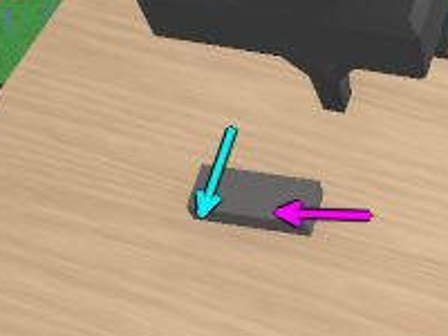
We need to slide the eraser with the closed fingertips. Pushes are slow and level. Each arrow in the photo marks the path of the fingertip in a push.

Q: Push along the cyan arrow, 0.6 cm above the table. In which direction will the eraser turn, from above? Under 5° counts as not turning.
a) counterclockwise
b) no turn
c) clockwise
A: a
